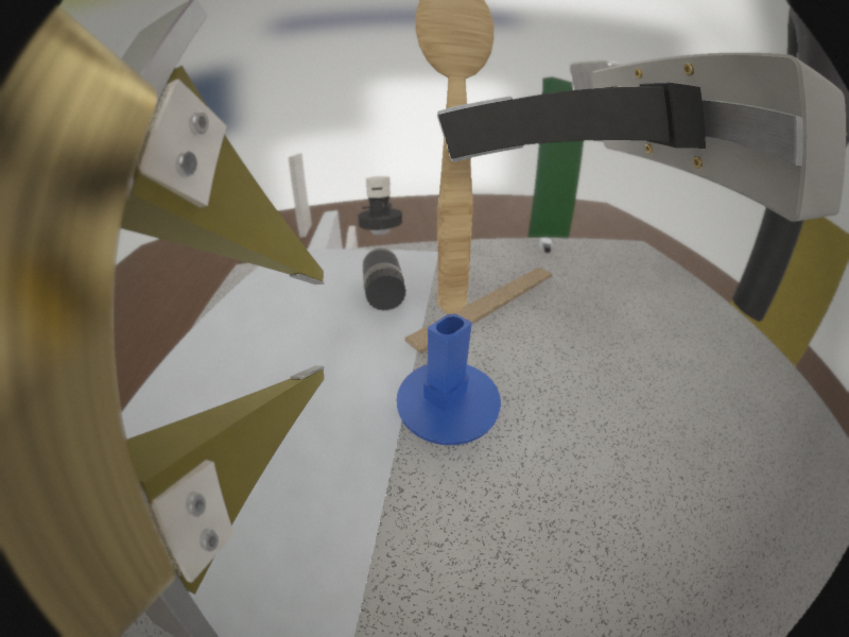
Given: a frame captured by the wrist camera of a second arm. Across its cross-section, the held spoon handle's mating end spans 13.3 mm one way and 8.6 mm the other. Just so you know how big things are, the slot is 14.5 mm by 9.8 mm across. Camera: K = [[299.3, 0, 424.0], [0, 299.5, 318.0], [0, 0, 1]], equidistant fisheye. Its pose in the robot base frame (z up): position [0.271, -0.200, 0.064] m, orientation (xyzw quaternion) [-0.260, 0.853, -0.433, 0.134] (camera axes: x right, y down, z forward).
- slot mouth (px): (450, 325)
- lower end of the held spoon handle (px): (451, 310)
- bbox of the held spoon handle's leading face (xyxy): [443, 306, 460, 314]
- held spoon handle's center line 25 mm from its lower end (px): (453, 260)
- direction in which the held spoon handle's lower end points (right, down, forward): [0.02, 0.80, 0.60]
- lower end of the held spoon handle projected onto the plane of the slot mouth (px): (451, 320)

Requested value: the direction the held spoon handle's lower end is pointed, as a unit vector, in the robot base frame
[-0.01, -0.01, -1.00]

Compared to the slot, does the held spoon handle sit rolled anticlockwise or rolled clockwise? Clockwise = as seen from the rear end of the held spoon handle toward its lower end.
clockwise

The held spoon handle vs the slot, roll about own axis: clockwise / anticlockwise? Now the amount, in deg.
clockwise, 33.8 degrees

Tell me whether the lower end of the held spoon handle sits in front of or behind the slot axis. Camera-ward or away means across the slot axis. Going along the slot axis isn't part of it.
behind

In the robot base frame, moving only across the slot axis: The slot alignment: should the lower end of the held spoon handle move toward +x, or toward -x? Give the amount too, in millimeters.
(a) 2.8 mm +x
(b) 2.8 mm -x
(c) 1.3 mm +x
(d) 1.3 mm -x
d

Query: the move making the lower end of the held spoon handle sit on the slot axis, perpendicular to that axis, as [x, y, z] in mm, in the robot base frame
[-1.3, 3.2, 0.0]

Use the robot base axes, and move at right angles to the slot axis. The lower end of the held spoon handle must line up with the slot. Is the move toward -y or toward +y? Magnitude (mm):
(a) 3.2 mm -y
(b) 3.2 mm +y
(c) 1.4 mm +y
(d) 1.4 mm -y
b

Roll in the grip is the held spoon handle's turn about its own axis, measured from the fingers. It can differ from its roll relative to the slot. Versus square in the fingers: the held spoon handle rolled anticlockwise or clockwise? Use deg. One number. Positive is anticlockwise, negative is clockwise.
14.4

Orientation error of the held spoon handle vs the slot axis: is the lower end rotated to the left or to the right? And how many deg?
right, 0.7 degrees

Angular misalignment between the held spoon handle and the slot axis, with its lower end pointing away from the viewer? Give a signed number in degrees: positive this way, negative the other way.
0.6

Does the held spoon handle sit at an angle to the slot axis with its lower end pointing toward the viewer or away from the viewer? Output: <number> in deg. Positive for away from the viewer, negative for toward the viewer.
0.6
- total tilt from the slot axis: 0.9 degrees
